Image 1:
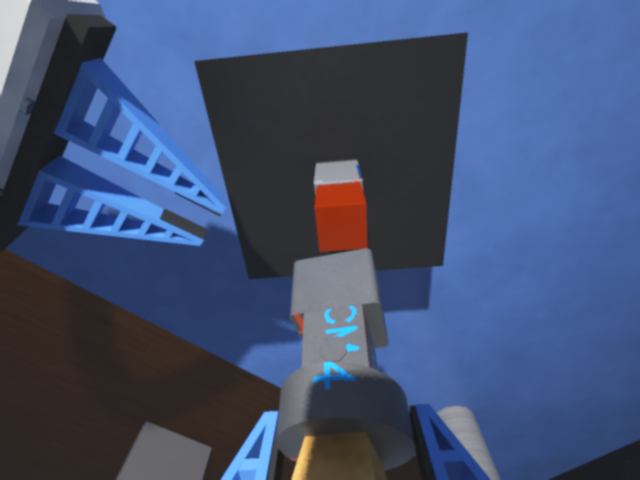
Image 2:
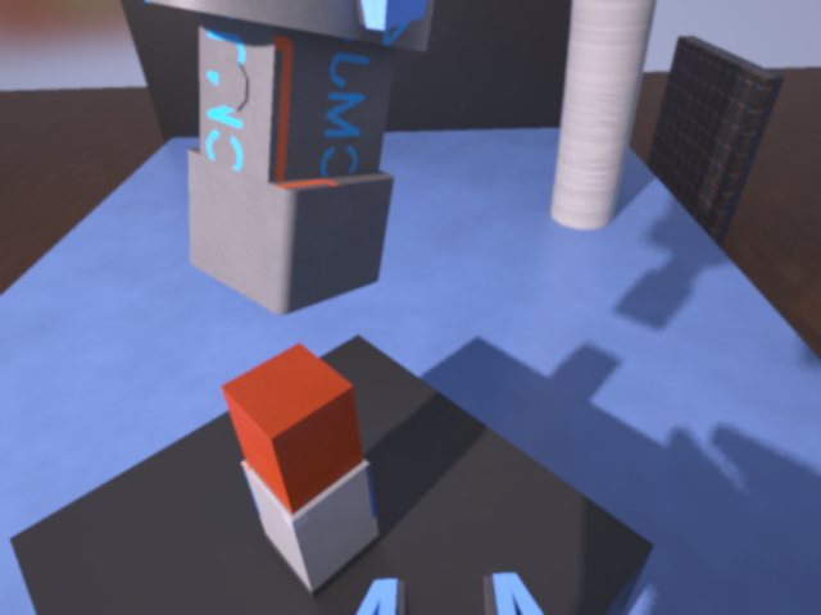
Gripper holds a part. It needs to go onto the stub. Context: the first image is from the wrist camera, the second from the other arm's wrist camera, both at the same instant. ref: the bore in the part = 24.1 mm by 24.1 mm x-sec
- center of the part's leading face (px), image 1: (339, 278)
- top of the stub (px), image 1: (341, 228)
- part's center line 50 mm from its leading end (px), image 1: (347, 427)
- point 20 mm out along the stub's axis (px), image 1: (343, 252)
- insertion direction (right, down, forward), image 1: [0.01, -0.49, 0.87]
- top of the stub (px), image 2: (286, 385)
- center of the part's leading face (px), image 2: (287, 272)
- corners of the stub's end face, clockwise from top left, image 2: (220, 386), (299, 342), (353, 385), (270, 439)
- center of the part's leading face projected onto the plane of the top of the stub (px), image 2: (309, 380)
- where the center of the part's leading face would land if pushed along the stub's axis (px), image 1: (337, 238)
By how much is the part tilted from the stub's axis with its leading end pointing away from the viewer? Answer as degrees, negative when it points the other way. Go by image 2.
-6
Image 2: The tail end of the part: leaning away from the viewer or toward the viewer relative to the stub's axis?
away
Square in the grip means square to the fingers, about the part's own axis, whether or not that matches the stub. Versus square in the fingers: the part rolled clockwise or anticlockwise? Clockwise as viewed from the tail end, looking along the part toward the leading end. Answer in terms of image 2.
anticlockwise
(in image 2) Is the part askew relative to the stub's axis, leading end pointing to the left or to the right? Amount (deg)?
left, 14 deg
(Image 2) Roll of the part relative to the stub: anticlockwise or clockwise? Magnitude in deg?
anticlockwise, 9 deg
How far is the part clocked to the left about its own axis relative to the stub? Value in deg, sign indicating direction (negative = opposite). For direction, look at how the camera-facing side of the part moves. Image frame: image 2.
-9
